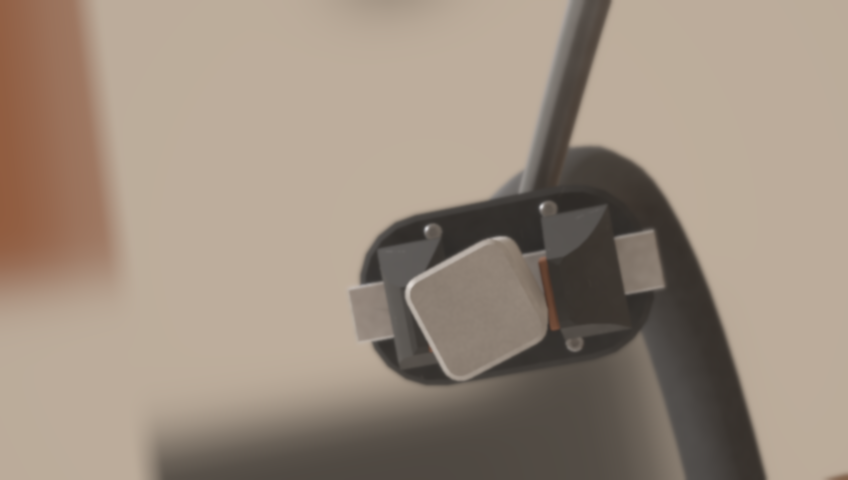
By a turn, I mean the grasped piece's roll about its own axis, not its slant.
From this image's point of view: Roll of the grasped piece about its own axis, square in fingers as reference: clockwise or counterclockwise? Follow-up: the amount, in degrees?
18° counterclockwise
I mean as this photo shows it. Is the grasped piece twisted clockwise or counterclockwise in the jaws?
Counterclockwise
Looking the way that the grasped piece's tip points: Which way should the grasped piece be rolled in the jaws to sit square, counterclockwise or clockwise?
Counterclockwise
